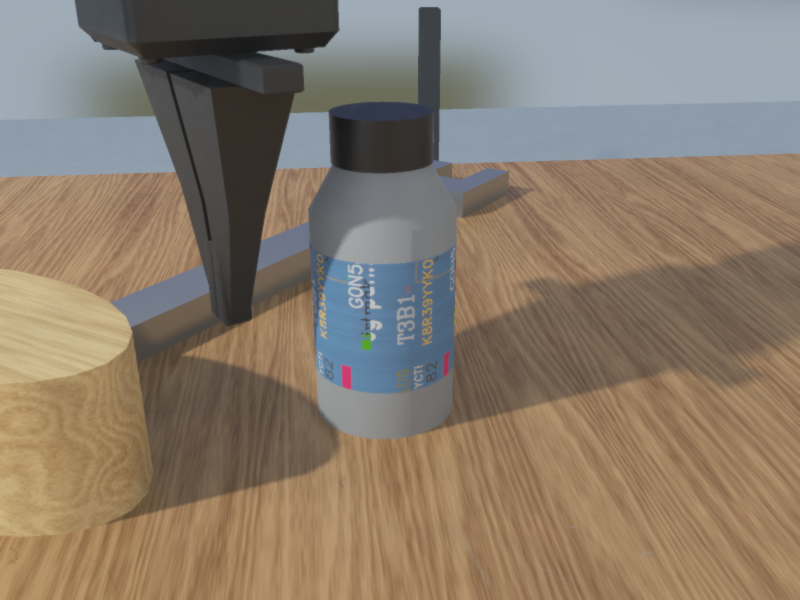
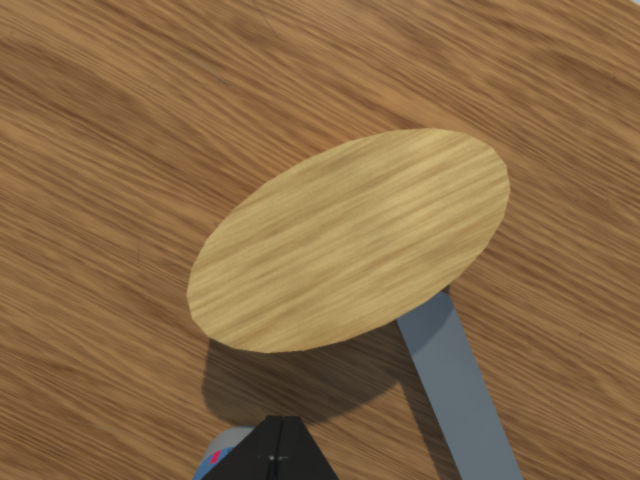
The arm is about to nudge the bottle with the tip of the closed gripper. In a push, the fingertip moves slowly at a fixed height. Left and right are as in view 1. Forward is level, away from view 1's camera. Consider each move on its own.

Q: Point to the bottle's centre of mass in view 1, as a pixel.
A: [383, 283]

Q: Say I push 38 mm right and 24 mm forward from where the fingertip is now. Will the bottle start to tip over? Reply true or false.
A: false

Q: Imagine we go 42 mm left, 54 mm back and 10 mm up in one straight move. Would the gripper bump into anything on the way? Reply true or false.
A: true
